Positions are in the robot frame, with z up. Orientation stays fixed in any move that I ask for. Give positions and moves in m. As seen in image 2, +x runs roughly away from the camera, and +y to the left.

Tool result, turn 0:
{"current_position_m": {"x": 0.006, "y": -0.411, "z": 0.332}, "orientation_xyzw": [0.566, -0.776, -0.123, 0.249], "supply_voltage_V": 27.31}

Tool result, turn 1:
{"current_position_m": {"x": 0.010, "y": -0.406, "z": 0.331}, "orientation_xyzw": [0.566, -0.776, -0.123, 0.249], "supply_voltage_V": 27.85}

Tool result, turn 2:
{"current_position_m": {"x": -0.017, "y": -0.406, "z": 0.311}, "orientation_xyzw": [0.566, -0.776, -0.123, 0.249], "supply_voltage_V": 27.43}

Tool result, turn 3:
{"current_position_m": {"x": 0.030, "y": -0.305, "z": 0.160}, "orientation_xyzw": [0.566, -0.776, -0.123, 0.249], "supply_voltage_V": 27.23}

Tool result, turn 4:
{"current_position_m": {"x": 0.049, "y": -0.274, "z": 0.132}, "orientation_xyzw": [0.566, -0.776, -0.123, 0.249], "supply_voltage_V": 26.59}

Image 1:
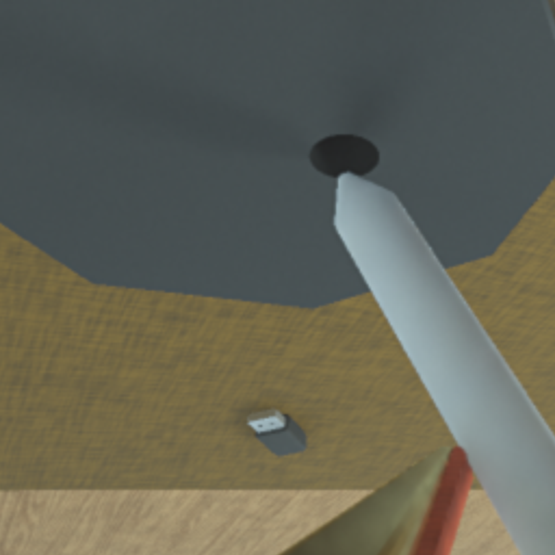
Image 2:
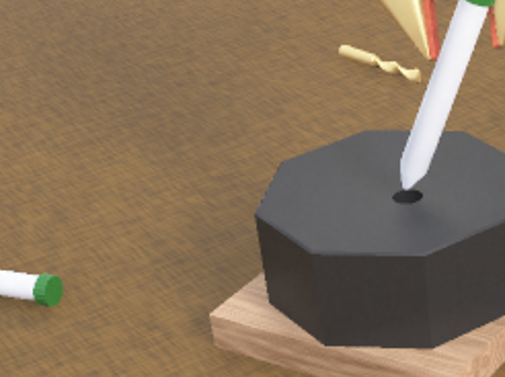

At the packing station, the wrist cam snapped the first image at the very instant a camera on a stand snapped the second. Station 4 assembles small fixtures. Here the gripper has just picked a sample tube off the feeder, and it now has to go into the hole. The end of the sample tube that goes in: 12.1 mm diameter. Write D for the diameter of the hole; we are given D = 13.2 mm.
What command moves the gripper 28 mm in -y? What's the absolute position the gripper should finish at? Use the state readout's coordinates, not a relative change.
{"x": 0.049, "y": -0.302, "z": 0.132}
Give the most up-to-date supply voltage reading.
26.59 V
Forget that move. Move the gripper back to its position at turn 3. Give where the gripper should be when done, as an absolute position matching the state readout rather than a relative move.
{"x": 0.030, "y": -0.305, "z": 0.160}
